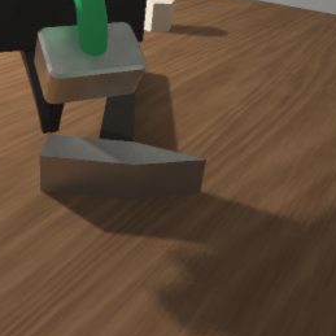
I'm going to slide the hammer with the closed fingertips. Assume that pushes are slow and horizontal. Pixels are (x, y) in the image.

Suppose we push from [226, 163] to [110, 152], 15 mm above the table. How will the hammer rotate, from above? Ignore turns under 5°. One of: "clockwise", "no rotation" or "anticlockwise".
no rotation
